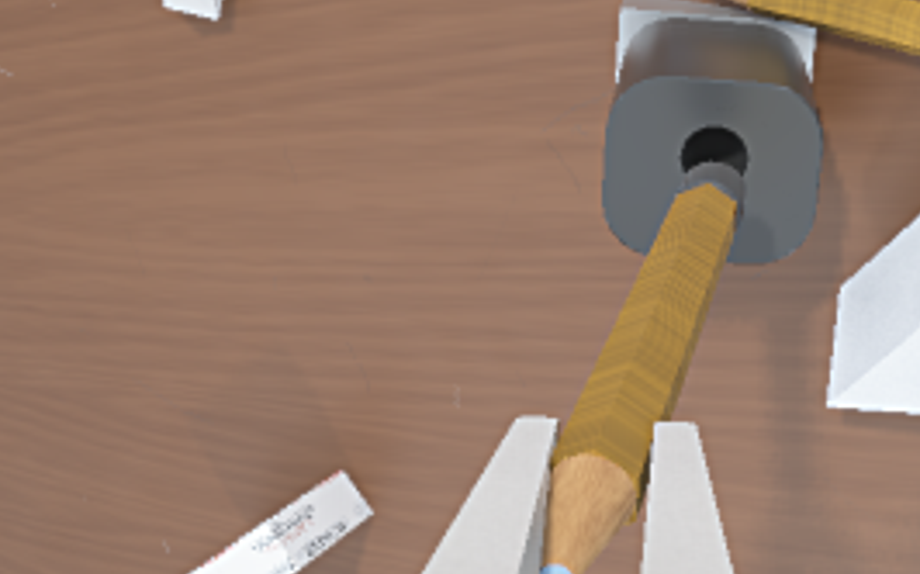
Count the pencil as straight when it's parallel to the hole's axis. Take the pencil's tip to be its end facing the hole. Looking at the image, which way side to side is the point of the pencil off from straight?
Right
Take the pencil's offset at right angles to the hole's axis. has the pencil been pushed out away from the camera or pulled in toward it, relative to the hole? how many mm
pulled in toward the camera, 3 mm
